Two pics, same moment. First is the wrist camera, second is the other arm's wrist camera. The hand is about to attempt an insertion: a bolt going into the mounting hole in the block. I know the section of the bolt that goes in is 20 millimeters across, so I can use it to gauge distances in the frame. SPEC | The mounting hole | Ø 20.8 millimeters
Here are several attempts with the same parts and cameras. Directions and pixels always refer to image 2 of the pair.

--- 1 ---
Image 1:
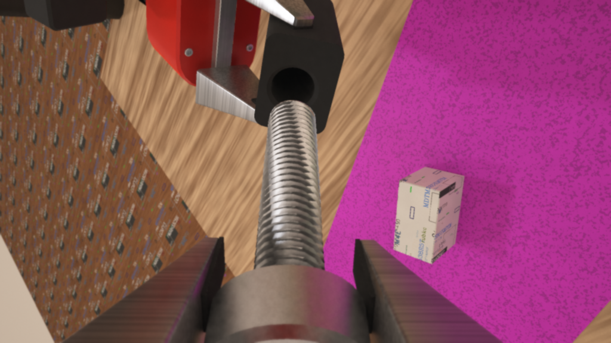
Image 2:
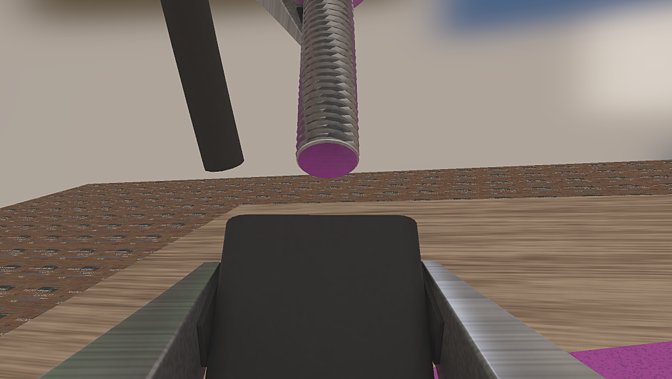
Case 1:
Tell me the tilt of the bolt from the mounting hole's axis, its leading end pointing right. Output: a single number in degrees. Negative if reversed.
0

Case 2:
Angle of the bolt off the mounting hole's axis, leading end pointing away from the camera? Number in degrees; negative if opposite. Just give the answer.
0
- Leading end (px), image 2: (327, 161)
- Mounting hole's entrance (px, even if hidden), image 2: (327, 244)
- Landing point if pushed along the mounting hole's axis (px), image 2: (327, 244)

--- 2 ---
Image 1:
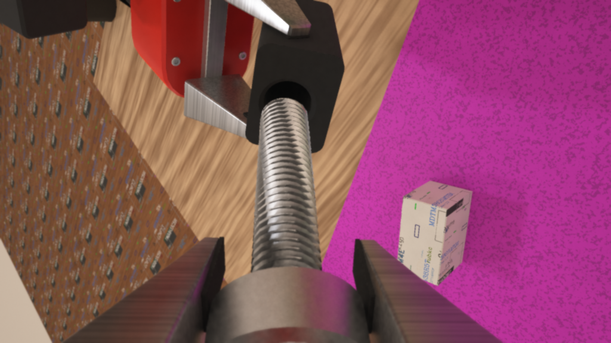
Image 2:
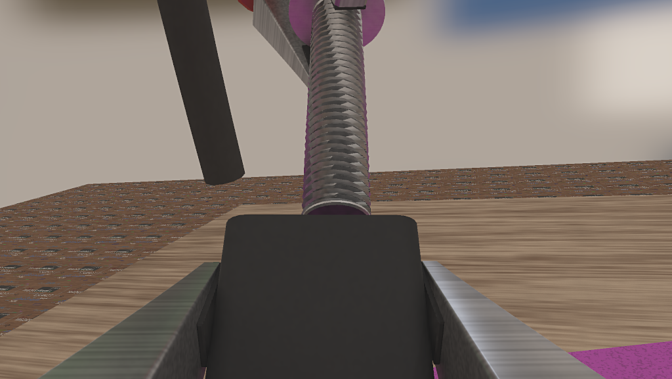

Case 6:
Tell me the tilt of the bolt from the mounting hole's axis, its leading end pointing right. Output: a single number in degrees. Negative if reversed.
-1

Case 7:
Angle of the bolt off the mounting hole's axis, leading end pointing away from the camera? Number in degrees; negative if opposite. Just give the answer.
-2
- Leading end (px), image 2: (336, 222)
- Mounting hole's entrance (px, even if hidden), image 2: (327, 244)
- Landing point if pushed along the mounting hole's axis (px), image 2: (336, 243)

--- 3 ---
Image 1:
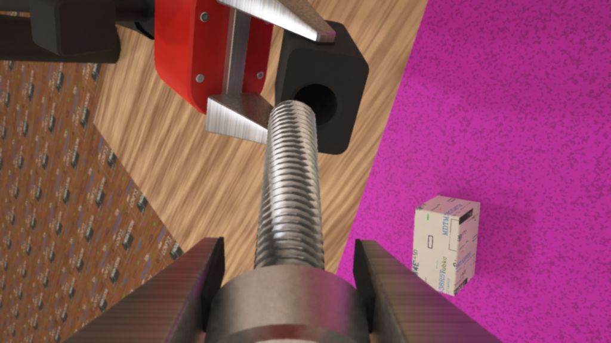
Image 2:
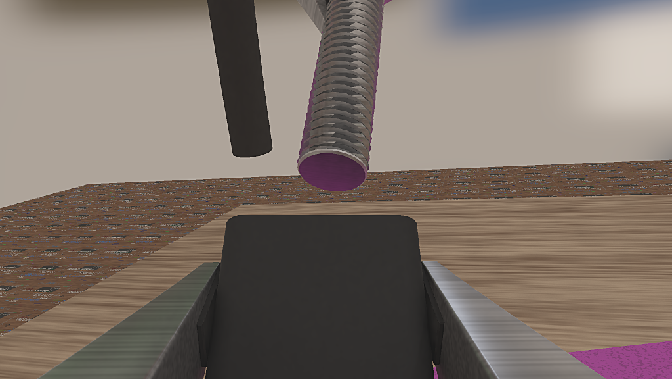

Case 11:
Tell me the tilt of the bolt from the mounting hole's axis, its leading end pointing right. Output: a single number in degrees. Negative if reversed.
-7

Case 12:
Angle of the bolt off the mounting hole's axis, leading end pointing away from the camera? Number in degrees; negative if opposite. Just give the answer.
1
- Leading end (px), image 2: (332, 173)
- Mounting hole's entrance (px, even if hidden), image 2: (327, 244)
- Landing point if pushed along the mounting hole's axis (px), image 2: (332, 224)

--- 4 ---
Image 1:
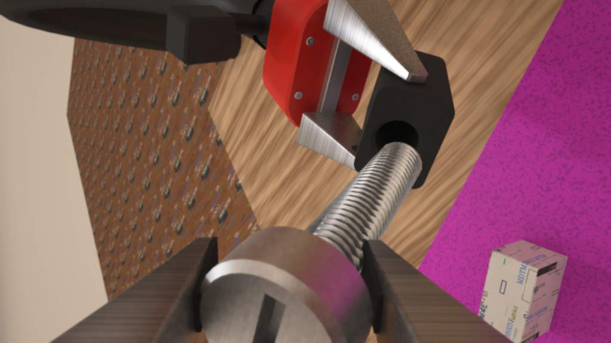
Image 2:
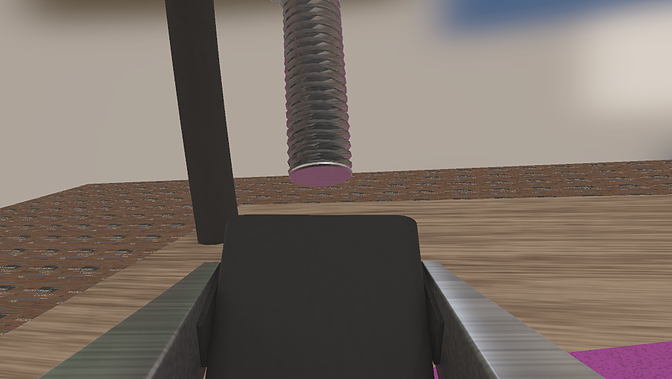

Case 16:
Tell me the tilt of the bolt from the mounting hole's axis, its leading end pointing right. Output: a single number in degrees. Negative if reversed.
4

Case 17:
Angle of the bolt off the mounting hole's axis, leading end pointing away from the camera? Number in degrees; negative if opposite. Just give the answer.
15
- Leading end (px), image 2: (320, 177)
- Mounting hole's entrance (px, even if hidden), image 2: (327, 244)
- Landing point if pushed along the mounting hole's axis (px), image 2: (319, 246)

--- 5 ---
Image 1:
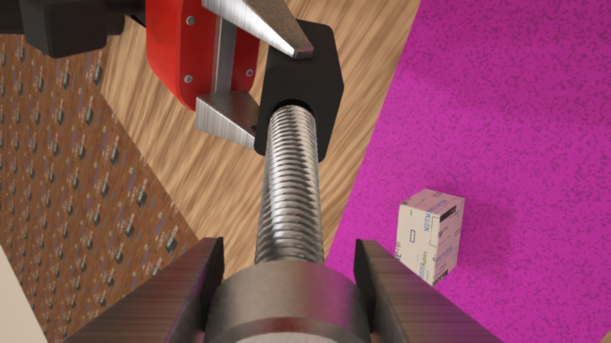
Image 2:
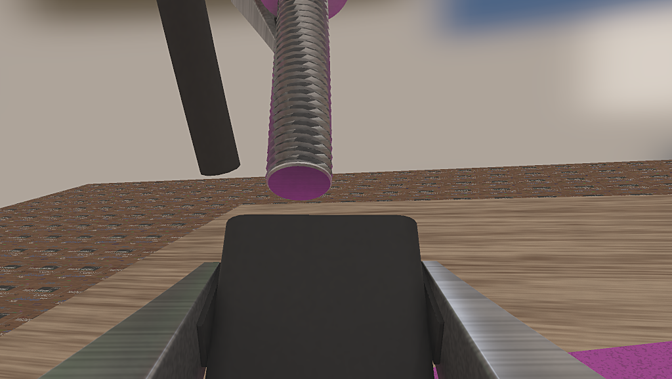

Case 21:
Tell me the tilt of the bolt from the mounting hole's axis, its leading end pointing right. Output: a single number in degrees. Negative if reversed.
1

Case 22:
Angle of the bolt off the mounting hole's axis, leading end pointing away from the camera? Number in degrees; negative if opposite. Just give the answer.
0
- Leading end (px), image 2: (299, 184)
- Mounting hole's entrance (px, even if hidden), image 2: (327, 244)
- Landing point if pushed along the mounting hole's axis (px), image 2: (296, 241)

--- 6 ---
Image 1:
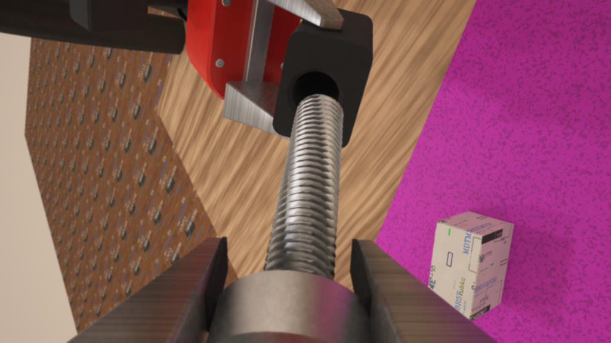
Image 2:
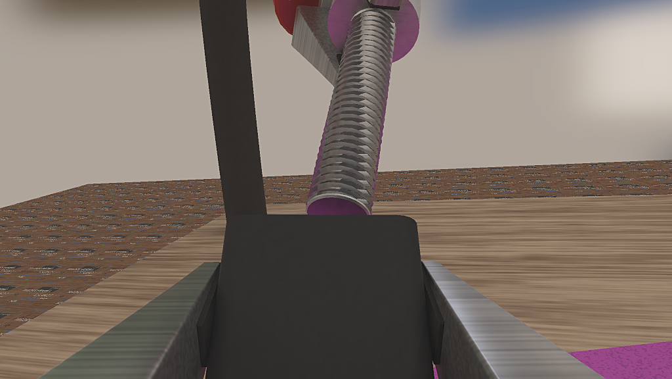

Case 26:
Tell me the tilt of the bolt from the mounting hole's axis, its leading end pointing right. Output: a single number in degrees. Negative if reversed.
-9

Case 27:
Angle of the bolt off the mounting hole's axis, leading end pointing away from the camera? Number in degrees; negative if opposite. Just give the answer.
-4
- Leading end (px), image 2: (337, 216)
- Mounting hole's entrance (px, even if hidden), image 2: (327, 244)
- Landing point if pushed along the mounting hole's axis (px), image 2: (337, 250)
